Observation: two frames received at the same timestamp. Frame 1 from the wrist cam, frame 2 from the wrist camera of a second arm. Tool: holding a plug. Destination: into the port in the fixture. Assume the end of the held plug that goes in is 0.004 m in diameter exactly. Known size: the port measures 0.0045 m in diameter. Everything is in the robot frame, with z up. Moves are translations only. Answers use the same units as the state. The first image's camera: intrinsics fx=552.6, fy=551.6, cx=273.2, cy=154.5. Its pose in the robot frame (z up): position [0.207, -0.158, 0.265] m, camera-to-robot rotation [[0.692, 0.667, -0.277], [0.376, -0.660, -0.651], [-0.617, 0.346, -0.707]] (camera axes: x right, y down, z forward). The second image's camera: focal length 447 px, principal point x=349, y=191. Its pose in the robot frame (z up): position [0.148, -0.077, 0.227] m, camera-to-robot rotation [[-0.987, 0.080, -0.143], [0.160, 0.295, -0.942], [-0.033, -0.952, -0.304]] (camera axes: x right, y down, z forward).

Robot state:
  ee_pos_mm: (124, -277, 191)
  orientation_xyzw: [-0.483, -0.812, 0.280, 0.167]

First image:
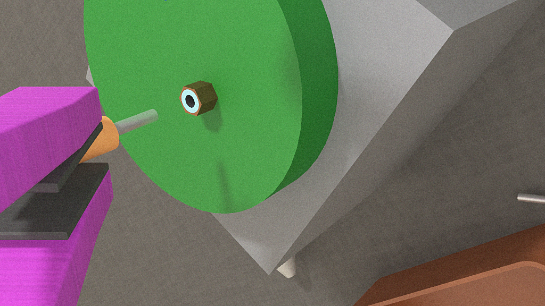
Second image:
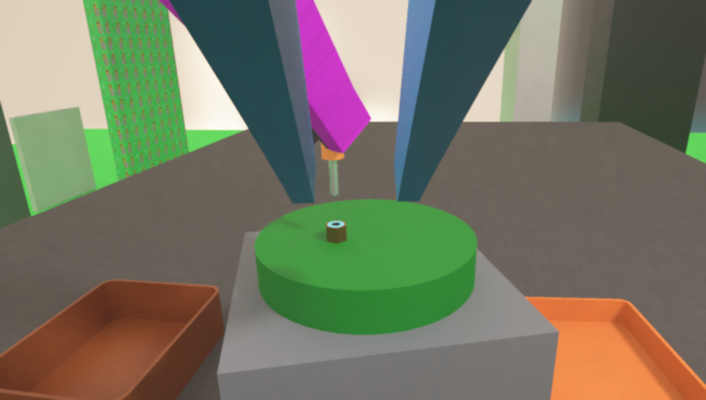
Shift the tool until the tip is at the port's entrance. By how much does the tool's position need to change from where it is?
(0, 0, -15)
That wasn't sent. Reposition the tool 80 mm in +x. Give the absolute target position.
(204, -277, 191)
